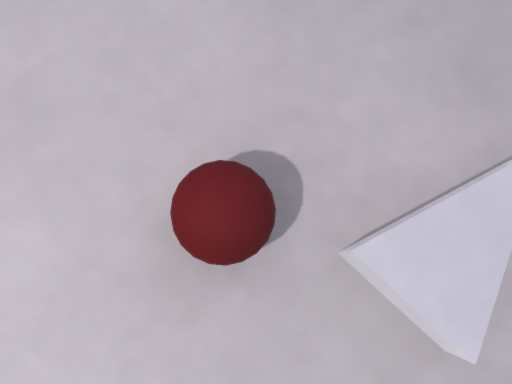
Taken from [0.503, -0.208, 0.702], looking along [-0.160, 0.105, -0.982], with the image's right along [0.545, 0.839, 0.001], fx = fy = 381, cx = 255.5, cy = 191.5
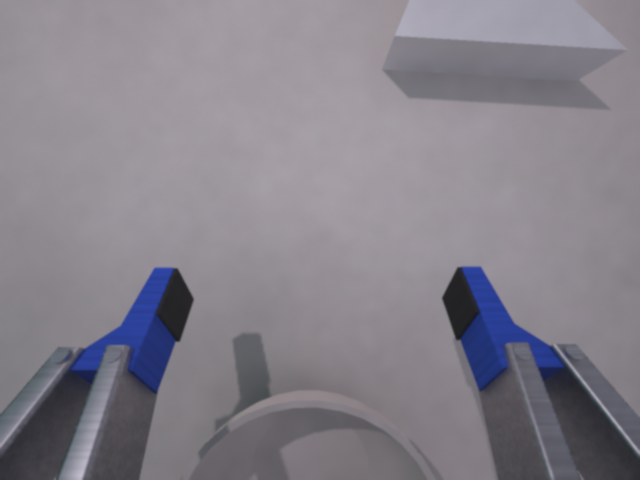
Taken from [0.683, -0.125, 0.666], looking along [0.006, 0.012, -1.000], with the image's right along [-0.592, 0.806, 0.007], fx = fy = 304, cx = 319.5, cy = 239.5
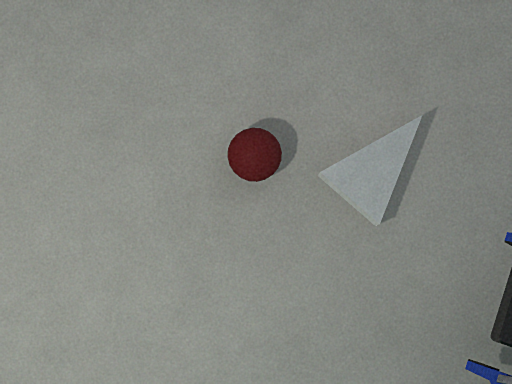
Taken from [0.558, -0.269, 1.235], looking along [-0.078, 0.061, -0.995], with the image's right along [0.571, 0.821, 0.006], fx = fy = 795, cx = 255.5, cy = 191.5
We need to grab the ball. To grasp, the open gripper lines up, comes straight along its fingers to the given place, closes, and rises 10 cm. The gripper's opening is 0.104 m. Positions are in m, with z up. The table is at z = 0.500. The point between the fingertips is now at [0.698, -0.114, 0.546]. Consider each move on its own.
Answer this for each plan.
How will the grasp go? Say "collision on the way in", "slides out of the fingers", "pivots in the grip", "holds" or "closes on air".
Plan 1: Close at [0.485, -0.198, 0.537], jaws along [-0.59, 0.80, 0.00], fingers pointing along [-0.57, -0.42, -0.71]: slides out of the fingers
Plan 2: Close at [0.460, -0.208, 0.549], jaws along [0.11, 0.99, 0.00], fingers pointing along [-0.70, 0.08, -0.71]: slides out of the fingers
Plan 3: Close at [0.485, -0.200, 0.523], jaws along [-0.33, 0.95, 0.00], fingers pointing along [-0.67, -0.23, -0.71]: holds
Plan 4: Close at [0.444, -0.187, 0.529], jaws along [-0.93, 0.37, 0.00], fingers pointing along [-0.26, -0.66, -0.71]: collision on the way in
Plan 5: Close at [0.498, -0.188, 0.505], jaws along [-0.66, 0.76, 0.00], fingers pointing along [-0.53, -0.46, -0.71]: collision on the way in
